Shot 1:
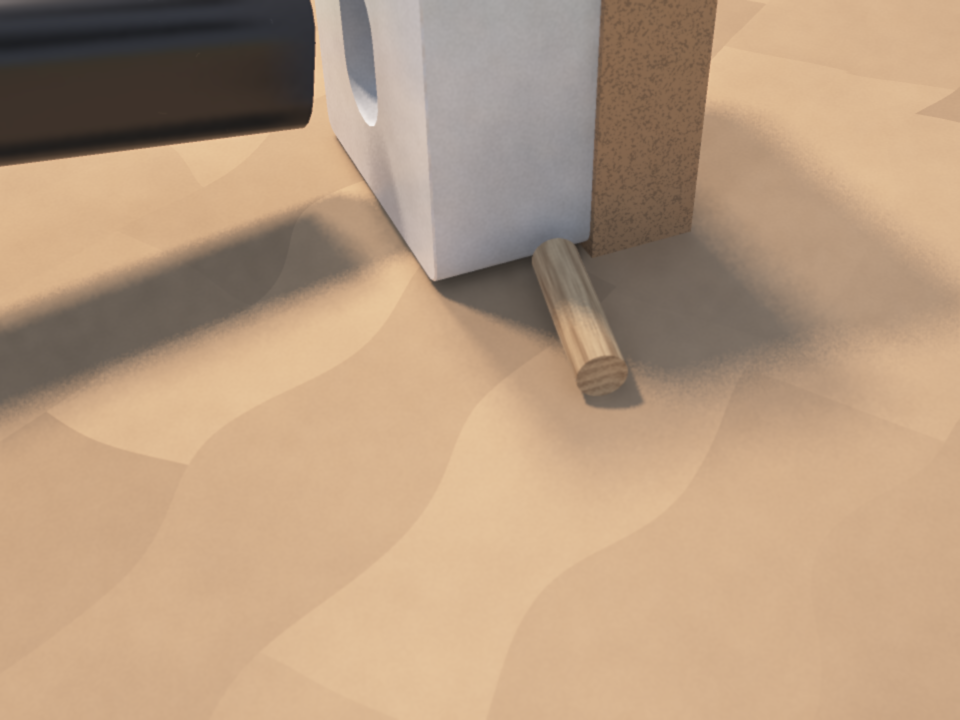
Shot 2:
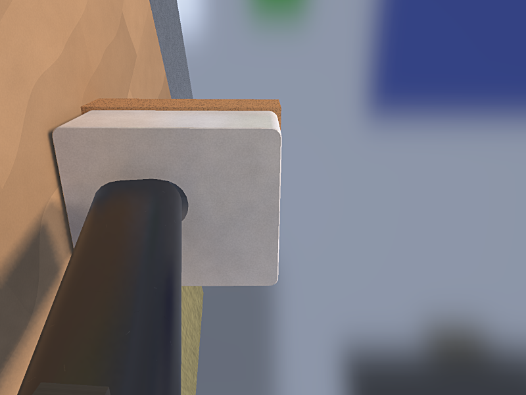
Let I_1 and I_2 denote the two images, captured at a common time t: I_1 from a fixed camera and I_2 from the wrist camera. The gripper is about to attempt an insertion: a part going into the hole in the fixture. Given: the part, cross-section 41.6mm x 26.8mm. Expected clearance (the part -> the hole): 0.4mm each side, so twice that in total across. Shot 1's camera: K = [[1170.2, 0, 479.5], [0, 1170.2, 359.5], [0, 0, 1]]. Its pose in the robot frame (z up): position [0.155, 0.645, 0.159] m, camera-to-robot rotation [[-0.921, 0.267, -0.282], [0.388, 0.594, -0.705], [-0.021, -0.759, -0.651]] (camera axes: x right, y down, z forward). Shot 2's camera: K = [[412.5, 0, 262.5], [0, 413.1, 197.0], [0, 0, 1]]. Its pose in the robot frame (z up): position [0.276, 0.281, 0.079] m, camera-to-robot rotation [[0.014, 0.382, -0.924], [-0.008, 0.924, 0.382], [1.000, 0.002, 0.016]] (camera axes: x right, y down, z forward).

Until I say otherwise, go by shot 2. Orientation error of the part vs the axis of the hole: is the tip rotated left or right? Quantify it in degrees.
9 degrees left
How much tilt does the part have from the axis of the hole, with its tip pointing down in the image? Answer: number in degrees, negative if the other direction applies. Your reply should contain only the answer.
-6
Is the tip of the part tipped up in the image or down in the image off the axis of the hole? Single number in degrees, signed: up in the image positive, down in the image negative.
6
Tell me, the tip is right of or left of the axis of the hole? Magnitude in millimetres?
0.3 mm left
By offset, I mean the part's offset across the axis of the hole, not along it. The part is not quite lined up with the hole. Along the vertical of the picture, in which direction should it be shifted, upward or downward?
Downward
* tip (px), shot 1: (294, 51)
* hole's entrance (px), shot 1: (358, 48)
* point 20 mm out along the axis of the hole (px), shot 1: (284, 63)
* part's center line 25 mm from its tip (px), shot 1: (202, 60)
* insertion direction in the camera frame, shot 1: [0.92, -0.27, 0.28]
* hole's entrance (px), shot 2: (148, 204)
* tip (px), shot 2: (138, 204)
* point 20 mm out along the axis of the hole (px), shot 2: (138, 220)
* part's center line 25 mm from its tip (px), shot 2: (132, 232)
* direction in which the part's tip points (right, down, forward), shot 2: [-0.17, -0.48, 0.86]
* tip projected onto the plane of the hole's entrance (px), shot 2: (146, 192)
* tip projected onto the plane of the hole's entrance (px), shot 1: (350, 40)
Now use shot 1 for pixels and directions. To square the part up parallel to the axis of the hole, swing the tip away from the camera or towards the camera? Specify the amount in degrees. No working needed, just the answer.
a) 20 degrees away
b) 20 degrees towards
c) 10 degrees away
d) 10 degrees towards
d
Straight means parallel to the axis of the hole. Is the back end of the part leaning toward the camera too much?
Yes
